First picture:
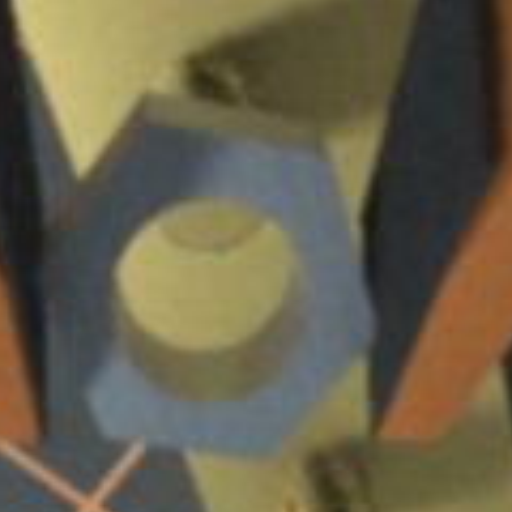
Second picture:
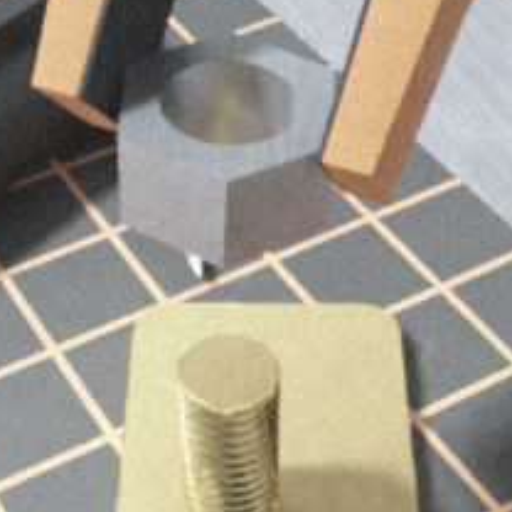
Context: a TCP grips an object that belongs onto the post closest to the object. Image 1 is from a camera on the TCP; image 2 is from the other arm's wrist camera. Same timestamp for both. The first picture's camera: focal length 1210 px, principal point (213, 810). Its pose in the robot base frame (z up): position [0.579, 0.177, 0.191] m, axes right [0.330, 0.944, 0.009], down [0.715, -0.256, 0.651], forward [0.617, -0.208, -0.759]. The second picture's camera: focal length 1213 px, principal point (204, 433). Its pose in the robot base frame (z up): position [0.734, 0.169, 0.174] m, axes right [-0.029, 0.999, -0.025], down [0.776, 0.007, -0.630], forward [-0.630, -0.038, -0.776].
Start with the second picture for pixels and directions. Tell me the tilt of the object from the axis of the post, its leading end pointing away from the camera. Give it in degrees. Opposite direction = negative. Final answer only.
0
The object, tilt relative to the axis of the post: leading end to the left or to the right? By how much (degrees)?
Left, 3°
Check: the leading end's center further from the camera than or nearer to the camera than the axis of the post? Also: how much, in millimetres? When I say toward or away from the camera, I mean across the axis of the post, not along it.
Further, 1 mm
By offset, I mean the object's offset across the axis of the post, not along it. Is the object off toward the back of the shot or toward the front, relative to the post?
Toward the back
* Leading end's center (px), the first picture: (203, 260)
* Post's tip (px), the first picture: (207, 181)
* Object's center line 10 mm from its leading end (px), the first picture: (208, 293)
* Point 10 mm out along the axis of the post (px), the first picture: (207, 205)
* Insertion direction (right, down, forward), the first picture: [-0.01, -0.65, 0.76]
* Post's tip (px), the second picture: (228, 368)
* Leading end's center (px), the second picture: (225, 190)
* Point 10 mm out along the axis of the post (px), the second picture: (227, 321)
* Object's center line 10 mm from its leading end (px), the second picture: (227, 126)
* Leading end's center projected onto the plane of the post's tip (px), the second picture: (227, 363)
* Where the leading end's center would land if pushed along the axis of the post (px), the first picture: (202, 171)
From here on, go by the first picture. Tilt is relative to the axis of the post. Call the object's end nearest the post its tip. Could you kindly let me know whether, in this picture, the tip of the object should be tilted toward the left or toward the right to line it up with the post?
The tip should be tilted toward the right.
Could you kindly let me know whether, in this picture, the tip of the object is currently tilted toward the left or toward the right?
The tip is tilted toward the left.
